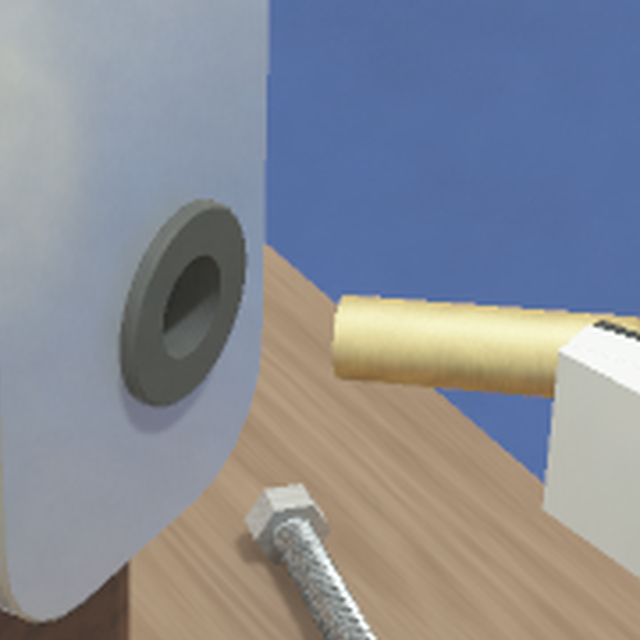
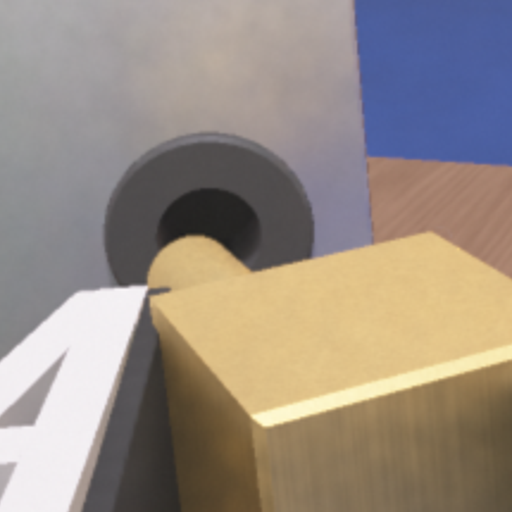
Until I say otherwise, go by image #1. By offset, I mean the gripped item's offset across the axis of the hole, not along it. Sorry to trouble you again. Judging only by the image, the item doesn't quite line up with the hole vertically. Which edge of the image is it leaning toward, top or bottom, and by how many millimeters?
Top, 1.5 mm
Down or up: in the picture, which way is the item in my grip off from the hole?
up
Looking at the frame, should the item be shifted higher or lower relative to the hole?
Lower
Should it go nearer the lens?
No
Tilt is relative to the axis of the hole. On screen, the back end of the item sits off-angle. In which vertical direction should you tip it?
Down
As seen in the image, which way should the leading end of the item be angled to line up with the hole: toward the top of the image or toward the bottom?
top
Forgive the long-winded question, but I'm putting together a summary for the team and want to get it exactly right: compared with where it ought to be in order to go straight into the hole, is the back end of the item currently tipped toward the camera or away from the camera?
Away
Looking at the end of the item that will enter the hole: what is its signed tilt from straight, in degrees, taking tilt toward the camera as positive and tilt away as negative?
13°
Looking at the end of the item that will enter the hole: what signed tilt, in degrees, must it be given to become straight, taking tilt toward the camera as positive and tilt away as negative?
-13°
